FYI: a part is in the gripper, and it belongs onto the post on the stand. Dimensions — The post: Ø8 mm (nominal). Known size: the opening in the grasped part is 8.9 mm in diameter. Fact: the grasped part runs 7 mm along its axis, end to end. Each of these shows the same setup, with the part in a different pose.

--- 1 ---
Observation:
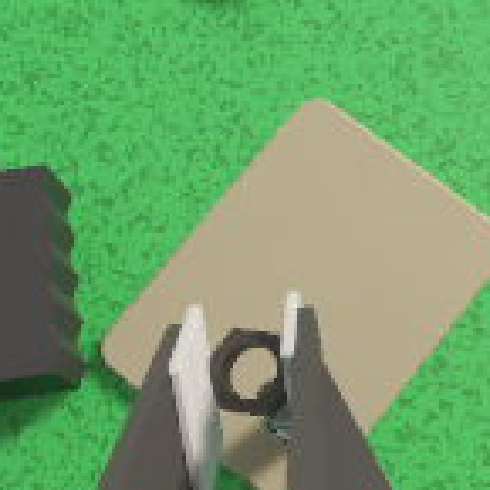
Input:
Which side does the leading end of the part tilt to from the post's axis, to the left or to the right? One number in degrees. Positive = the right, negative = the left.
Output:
+5
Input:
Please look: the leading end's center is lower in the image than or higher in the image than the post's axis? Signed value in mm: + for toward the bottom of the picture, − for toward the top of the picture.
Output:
-4.1
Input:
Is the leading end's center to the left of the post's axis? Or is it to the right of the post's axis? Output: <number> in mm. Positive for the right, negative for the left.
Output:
-3.2
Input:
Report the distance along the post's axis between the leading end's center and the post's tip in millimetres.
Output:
Unclear from nearly end-on: probably 0 to 6 mm. A side view would settle it.

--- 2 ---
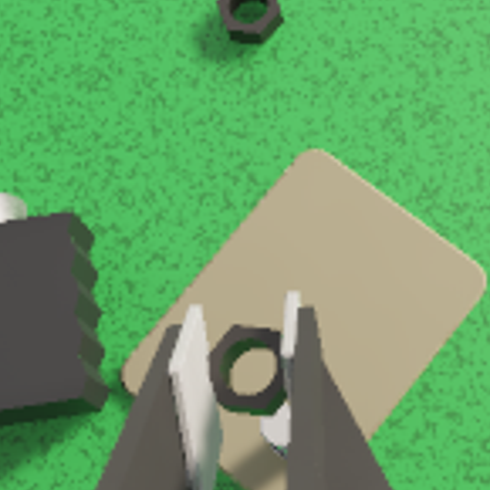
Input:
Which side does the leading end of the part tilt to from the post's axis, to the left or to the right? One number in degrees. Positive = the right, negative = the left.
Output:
+6
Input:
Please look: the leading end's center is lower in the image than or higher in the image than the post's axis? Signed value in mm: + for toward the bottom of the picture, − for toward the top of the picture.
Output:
-3.7
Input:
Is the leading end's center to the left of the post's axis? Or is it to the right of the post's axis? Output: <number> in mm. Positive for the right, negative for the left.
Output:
-0.8
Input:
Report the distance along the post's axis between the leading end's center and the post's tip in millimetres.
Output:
Unclear from nearly end-on: probably 10 to 34 mm. A side view would settle it.

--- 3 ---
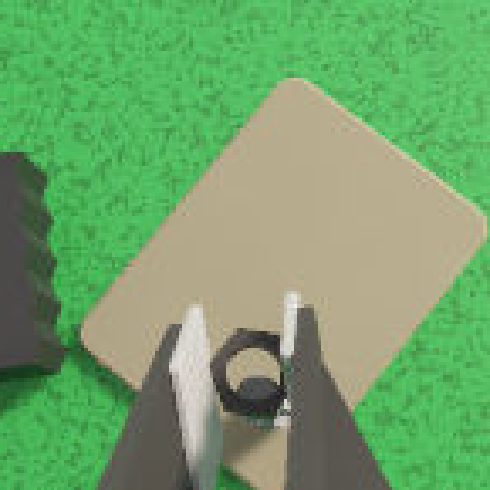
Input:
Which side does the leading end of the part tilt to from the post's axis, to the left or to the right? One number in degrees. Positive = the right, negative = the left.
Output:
-8
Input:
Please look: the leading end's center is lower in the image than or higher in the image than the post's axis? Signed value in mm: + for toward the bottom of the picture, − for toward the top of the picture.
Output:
-3.5
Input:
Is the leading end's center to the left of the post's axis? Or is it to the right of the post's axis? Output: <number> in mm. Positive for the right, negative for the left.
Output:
-0.5
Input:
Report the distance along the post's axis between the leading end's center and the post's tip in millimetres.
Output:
Unclear from nearly end-on: probably 0 to 6 mm. A side view would settle it.

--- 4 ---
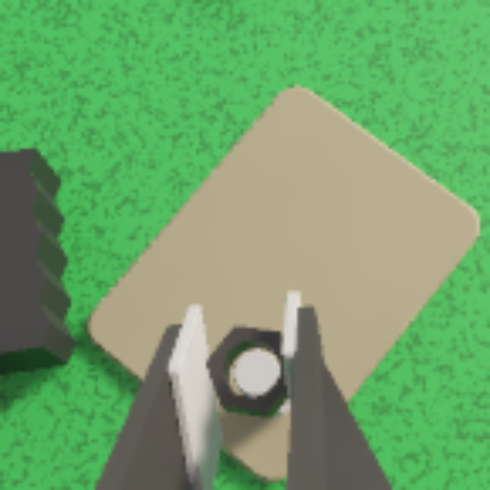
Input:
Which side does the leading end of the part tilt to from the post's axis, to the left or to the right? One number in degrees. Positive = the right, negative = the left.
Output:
+1
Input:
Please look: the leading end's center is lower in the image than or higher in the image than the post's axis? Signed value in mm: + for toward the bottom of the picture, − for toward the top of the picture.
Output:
+2.2
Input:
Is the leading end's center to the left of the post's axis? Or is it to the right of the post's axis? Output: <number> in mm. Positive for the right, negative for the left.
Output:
+1.2
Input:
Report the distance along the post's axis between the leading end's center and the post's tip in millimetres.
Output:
Unclear from nearly end-on: probably 0 to 13 mm. A side view would settle it.

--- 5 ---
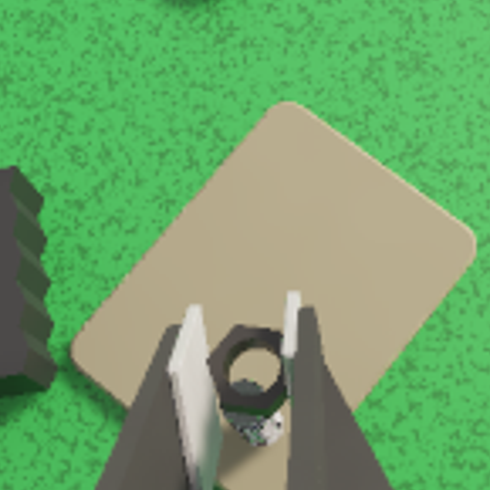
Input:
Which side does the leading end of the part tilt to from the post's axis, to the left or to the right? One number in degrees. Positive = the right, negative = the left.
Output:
0
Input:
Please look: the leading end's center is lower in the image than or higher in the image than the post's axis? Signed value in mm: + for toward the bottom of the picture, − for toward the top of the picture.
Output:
-3.9
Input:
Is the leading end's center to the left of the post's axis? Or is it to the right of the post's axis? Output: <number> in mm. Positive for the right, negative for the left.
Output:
+2.3
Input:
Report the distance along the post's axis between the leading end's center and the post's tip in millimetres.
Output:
Unclear from nearly end-on: probably 0 to 6 mm. A side view would settle it.

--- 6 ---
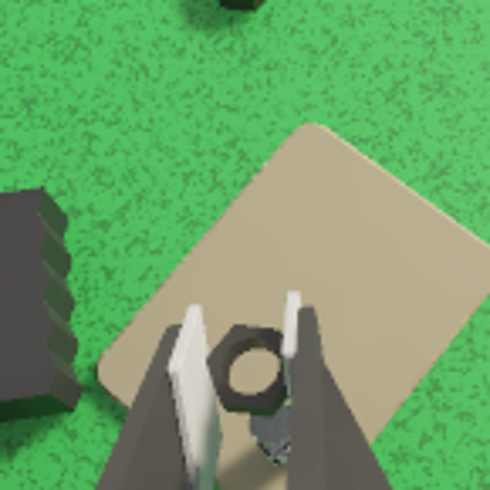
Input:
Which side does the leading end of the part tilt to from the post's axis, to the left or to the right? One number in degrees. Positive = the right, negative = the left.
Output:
+2
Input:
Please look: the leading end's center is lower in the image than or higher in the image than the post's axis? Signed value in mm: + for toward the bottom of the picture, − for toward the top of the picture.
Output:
-6.9
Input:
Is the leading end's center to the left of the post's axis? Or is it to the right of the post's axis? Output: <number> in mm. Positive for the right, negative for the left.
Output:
-2.2
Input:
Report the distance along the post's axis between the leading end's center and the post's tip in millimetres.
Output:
Unclear from nearly end-on: probably 0 to 8 mm. A side view would settle it.
